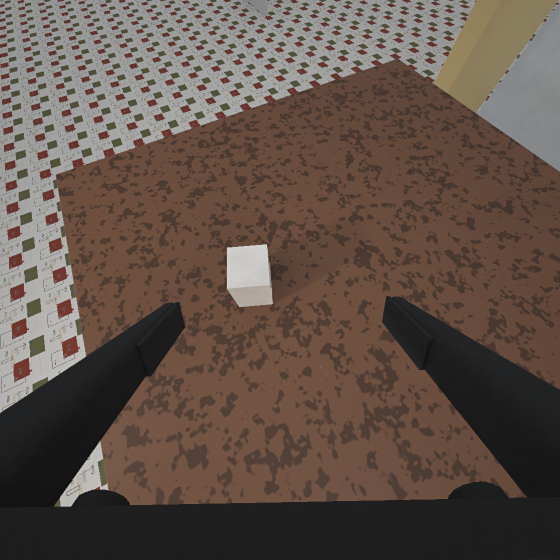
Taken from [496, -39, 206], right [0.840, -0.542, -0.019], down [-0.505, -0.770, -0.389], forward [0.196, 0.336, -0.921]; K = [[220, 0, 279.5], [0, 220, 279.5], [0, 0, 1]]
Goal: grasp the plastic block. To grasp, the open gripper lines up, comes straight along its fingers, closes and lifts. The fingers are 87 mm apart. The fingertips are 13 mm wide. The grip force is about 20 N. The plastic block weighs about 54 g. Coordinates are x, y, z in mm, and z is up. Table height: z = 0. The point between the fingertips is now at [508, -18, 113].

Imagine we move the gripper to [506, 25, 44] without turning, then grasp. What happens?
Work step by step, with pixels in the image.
Open fingertips: [196, 292] and [306, 289]
Their height above the table: 44 mm
Way in: clear.
The fingers overlap it by 4 mm from their tips.
Width at the pads: 31 mm
Once gripped, the pads press on it head-on.
Weight: about 54 g
Center of mass: [252, 278]
The pads can hold that.
Answer: It's held firmly, and lifts cleanly.
